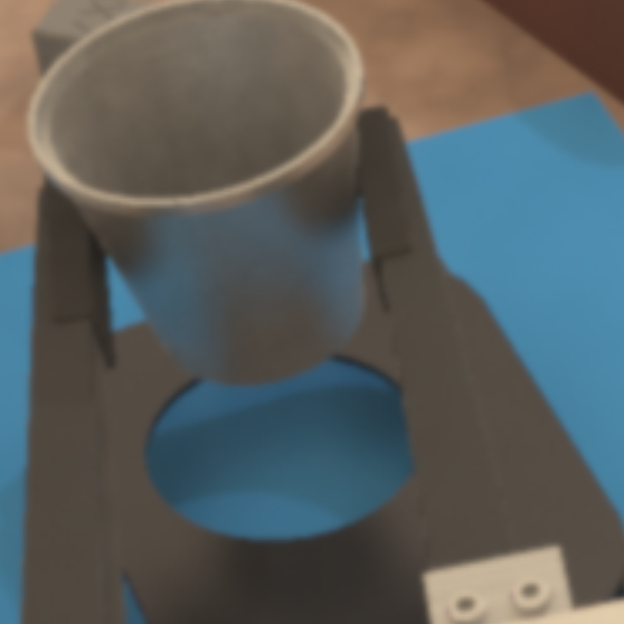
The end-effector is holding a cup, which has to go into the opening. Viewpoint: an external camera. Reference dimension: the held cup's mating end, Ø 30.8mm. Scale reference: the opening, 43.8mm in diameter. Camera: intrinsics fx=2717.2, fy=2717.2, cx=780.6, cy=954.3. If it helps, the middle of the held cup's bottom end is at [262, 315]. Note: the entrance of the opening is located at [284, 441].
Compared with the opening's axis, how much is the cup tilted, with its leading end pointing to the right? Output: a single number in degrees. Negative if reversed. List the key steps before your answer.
Leading end at [262, 315]
30 mm back along its center line: [212, 151]
If it were straight, that would be at [233, 148]
The difference has a component of 21.2 px to the left
At about 7.14 px/mm, that's 21.2 / 7.14 = 3.0 mm
Its top leans asin(3.0 / 30) = 6° that way, so its leading end points to the right
=> 6
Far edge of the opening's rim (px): [268, 351]
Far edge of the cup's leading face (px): [251, 252]
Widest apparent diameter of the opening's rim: 278 px
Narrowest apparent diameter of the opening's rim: 186 px
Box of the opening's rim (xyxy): [145, 349, 423, 538]
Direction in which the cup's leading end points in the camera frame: [0.09, 0.59, 0.81]
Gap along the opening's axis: 25.1 mm
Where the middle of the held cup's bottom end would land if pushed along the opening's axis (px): [285, 441]
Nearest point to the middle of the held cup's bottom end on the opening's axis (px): [262, 315]
